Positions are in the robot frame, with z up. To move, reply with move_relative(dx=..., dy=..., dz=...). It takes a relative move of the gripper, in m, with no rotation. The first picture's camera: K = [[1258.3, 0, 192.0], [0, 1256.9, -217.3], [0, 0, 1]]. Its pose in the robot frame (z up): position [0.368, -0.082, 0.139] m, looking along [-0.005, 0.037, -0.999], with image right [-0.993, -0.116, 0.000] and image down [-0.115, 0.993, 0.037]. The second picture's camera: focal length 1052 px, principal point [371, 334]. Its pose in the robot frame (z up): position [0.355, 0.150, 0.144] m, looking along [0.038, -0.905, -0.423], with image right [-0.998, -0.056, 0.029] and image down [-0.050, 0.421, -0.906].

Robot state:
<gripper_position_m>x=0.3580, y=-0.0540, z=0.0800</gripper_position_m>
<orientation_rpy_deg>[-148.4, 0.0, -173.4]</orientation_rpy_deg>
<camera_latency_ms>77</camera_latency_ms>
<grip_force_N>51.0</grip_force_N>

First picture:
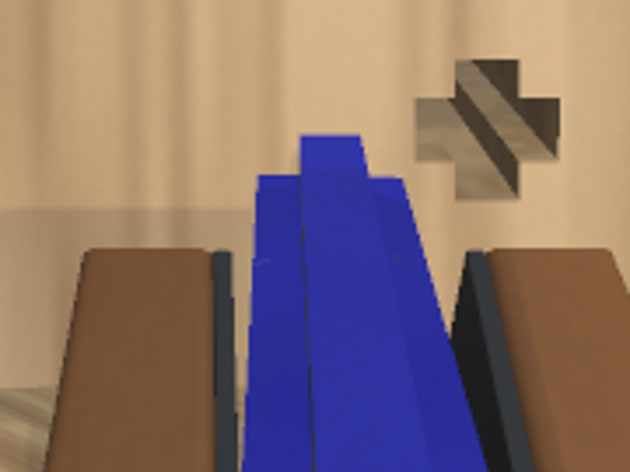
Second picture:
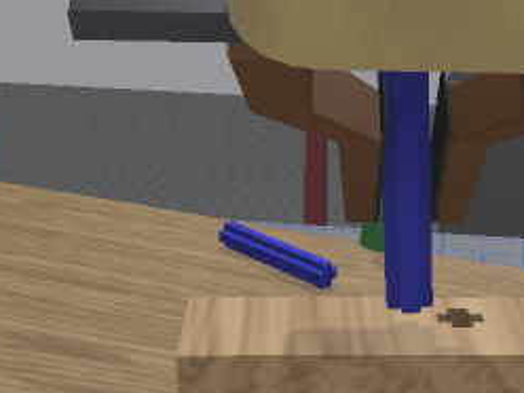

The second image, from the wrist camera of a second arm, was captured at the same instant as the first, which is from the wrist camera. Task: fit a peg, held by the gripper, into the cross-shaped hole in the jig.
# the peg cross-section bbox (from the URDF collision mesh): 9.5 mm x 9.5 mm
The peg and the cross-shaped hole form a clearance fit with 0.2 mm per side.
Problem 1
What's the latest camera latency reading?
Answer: 77 ms
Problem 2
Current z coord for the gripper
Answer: 0.0800
